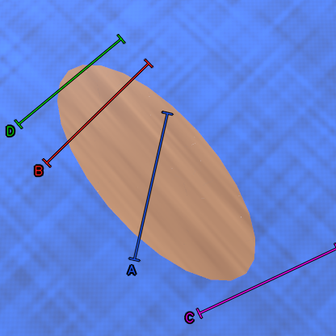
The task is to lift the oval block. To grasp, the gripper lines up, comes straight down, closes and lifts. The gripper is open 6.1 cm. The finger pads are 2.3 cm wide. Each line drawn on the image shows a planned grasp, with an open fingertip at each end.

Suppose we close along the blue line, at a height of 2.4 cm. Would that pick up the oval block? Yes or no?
No
